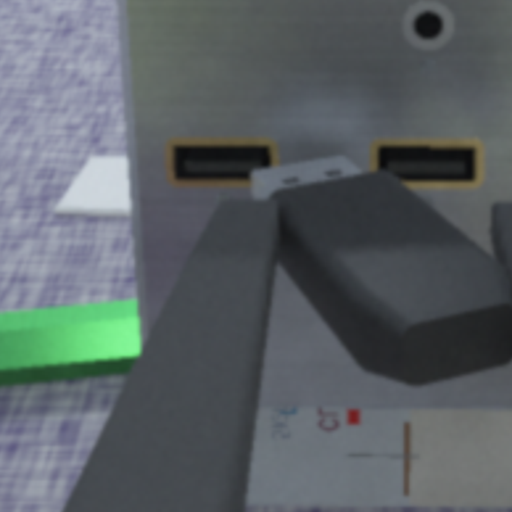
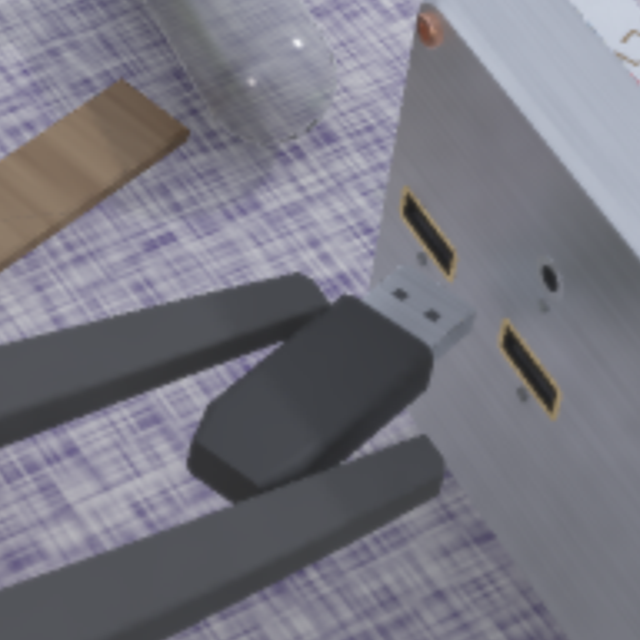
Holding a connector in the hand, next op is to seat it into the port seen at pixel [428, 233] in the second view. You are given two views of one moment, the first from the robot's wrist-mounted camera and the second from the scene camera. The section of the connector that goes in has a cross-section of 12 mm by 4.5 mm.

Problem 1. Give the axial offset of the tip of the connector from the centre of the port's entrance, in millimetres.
4.4
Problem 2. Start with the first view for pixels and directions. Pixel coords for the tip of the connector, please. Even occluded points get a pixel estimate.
[298, 179]
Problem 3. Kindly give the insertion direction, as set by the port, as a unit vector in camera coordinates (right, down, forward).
[0.03, -0.31, 0.95]
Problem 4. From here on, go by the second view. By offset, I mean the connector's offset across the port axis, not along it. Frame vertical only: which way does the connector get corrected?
Toward the top
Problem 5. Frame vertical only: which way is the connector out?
Toward the bottom
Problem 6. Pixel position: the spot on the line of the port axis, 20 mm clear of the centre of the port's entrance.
[301, 278]
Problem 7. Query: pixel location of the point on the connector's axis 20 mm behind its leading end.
[349, 371]
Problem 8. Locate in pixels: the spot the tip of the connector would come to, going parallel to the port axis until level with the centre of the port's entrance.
[466, 286]
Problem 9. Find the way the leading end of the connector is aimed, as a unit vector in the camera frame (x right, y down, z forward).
[0.67, -0.39, 0.63]
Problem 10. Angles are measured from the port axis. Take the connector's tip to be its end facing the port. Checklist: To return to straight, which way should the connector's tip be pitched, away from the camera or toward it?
The tip should be pitched 17° toward the camera.
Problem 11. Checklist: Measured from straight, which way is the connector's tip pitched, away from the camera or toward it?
The tip is pitched 17° away from the camera.
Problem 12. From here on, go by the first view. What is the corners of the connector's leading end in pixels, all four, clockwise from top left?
[250, 170], [344, 154], [346, 188], [253, 205]
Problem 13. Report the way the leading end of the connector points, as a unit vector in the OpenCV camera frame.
[-0.35, -0.20, 0.91]
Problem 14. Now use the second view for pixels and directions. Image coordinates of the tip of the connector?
[438, 296]
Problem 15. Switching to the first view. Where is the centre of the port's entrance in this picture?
[222, 162]
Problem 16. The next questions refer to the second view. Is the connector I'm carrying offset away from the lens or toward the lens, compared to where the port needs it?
It's offset toward the lens.
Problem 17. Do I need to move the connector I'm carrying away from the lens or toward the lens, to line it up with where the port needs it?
I need to move it away from the lens.
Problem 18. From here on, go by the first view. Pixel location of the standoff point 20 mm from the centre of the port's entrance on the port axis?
[199, 236]
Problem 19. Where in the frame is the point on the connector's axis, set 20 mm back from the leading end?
[356, 238]
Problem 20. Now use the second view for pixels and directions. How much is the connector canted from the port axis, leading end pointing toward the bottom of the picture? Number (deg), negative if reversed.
-15
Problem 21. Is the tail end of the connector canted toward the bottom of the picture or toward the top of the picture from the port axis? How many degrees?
15 degrees down
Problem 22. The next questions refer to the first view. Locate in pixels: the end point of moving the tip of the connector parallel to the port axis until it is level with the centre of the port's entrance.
[301, 165]
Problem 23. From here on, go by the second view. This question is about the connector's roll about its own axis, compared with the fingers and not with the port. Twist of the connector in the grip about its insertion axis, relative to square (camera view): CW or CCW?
CCW
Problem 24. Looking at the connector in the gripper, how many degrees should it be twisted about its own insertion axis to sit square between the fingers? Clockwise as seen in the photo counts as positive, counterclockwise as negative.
4°
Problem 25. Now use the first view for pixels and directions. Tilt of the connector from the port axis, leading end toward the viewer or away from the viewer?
away
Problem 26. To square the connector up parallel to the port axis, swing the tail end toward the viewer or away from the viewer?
away
